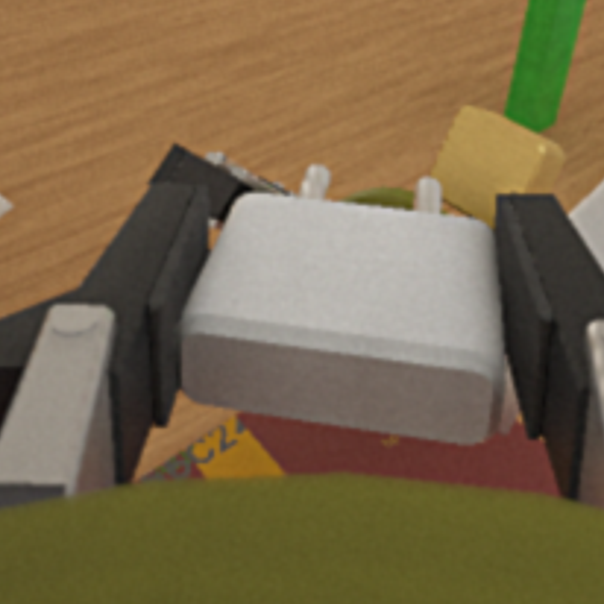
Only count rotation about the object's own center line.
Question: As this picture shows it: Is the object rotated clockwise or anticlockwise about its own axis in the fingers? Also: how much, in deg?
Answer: 2° clockwise

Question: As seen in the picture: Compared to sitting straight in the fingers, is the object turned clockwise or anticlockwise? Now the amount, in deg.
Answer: 2° clockwise
